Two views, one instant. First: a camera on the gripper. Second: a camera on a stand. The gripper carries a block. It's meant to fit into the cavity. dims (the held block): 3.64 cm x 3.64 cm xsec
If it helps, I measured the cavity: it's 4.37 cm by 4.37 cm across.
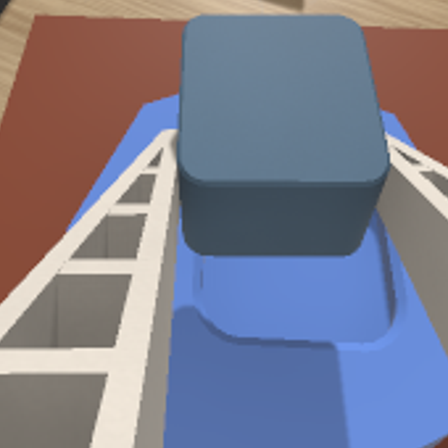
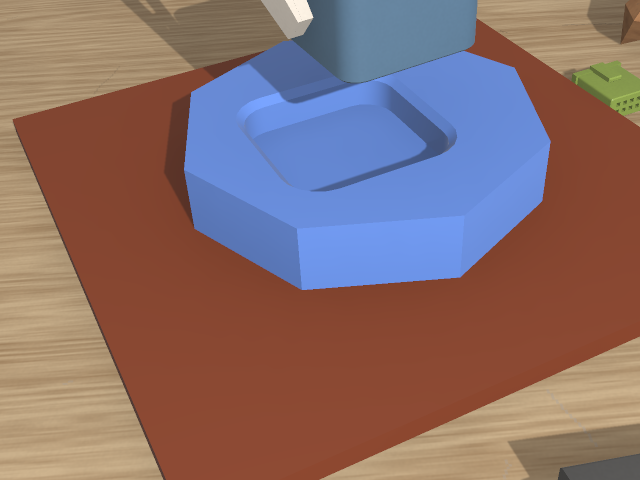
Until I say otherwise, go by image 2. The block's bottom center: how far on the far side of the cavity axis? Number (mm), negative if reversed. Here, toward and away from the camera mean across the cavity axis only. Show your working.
Image 2: bottom at (375, 36), cavity at (343, 125)
Image 1: bottom at (268, 168), cavity at (295, 231)
Let g be the gap along the axis, d the offset away from image 2's camera, and s the offset to the right in image 2
s ≈ 8.4 mm
In image 2 it looks 20.8 mm out along the axis: 0.85 g + 0.53 d - 0.01 s = 20.8
In image 1 it looks 10.3 mm out along the axis: 0.39 g - 0.9 d + 0.2 s = 10.3
Solving: g = 24.0 mm, d = 0.8 mm
So: 0.8
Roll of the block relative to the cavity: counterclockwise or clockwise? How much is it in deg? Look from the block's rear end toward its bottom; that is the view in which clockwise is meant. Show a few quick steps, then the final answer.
Across its bottom, its midline runs from (311, 55) to (436, 17)
Matched to the cavity, that would run from (309, 54) to (438, 18)
So it's rolled about 2° counterclockwise
So: Counterclockwise, 2 deg
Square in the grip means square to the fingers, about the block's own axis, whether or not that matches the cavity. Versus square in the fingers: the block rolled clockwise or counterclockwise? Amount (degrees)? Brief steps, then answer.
Across its bottom, its midline runs from (311, 55) to (436, 17)
Square in the fingers, that would run from (311, 56) to (436, 17)
So it's rolled about 1° clockwise
So: Clockwise, 1 deg
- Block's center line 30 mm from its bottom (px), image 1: (277, 90)
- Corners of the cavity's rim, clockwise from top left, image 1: (208, 142), (375, 149), (404, 342), (198, 331)
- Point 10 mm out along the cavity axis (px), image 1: (299, 213)
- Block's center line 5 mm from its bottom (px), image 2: (375, 16)
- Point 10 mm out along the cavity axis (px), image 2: (342, 91)
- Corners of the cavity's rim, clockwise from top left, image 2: (233, 109), (376, 67), (462, 141), (303, 194)
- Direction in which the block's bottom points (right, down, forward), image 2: [0.05, 0.77, 0.64]
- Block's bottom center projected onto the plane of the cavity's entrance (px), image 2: (376, 122)
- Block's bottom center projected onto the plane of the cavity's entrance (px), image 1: (262, 217)
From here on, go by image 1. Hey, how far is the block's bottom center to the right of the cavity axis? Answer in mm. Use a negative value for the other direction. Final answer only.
-8.3
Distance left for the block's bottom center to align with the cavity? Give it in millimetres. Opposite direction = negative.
-8.3
